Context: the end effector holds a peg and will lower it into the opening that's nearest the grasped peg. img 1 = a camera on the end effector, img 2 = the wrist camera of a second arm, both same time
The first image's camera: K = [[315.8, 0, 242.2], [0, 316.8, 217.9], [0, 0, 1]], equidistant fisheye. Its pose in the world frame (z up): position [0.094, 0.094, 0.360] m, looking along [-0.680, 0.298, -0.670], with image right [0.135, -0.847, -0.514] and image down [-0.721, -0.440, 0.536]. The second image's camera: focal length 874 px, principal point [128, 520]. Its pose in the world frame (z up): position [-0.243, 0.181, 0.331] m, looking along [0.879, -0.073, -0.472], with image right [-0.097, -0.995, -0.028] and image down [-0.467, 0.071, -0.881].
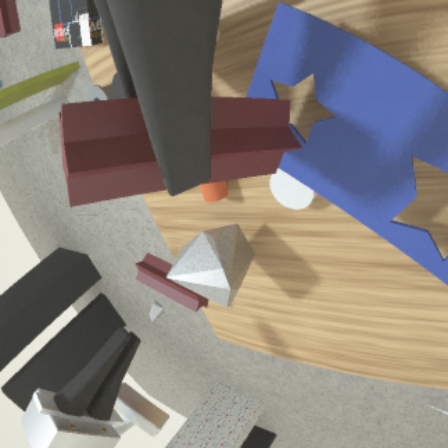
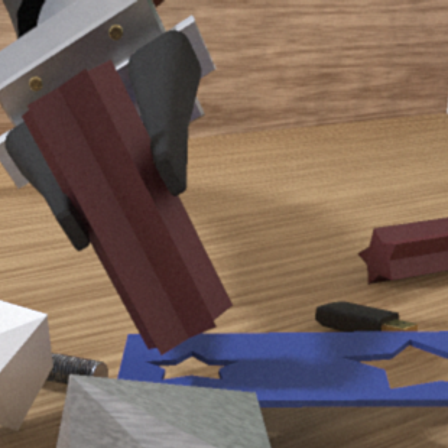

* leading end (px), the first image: [274, 134]
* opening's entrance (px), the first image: [297, 107]
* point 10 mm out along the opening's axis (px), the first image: [288, 113]
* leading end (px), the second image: [189, 331]
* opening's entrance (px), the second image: [191, 366]
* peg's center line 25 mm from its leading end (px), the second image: [153, 262]
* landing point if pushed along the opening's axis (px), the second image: [189, 374]
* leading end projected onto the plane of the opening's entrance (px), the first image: [289, 123]
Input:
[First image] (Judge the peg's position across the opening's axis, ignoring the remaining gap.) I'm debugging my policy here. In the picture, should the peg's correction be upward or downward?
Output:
Upward
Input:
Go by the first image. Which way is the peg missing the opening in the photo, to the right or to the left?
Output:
It's missing it to the left.
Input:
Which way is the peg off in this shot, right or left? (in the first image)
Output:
It's off to the left.
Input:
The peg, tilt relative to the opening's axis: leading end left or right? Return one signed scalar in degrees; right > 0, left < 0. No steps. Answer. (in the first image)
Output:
+25
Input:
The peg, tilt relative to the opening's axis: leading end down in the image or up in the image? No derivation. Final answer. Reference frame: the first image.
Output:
down
